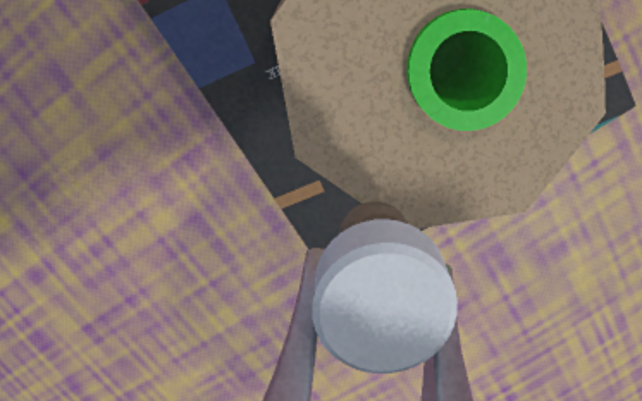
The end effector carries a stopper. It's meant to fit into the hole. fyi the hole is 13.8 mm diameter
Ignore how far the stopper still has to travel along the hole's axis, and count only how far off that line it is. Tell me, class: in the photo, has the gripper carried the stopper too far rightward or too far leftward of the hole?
It has carried it too far leftward.
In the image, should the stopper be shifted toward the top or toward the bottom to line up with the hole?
Toward the top
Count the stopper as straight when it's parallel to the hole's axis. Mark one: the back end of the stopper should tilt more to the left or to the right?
right
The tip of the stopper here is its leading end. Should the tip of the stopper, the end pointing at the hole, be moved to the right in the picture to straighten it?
No
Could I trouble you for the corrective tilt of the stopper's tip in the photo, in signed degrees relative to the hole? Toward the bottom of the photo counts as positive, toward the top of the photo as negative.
-5°
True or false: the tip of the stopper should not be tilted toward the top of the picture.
False
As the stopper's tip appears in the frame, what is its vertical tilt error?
Tip tilted down
